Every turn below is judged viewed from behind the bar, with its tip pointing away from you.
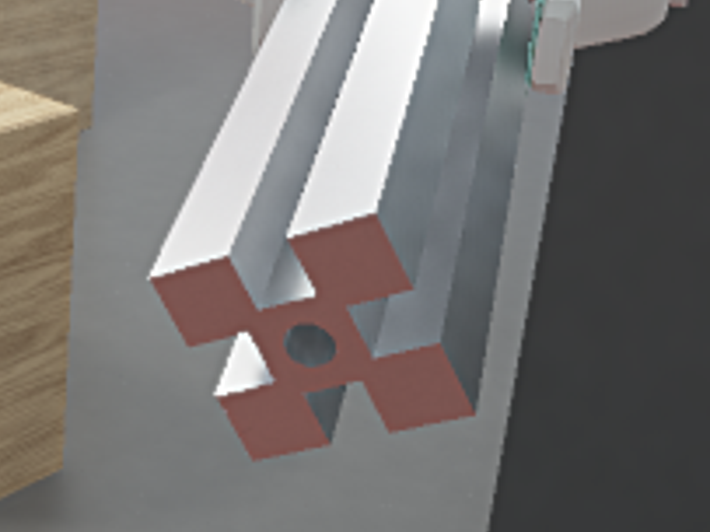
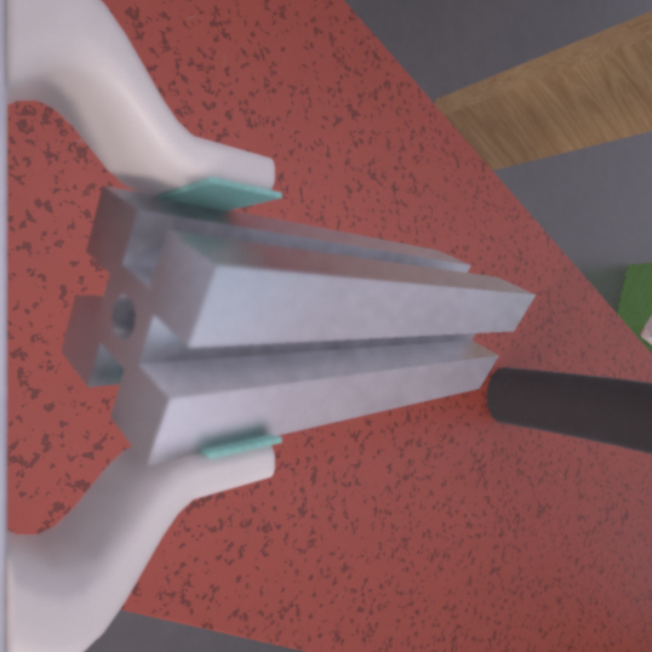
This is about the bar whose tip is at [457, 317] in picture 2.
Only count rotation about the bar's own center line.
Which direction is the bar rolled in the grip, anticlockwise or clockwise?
clockwise
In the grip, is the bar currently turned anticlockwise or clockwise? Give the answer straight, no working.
clockwise
